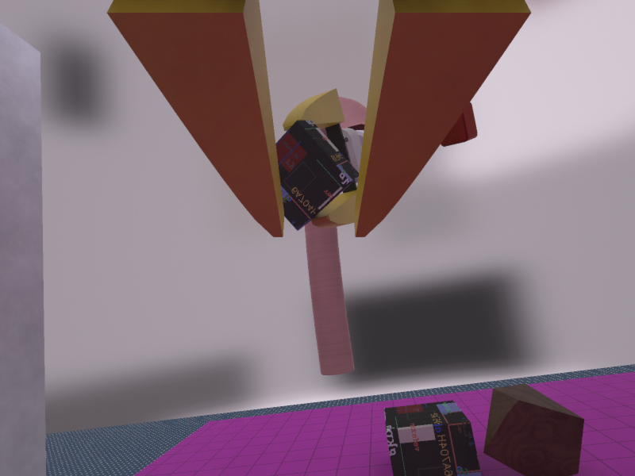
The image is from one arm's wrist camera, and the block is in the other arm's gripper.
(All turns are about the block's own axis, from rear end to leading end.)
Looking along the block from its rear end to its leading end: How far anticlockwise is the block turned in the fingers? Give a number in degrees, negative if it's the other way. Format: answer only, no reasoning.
-27

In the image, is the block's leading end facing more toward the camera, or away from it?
toward

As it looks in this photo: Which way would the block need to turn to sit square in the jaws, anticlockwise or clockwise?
clockwise

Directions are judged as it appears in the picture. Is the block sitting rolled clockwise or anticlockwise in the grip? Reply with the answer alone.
anticlockwise

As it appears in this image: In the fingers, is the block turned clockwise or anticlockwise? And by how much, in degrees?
anticlockwise, 27 degrees
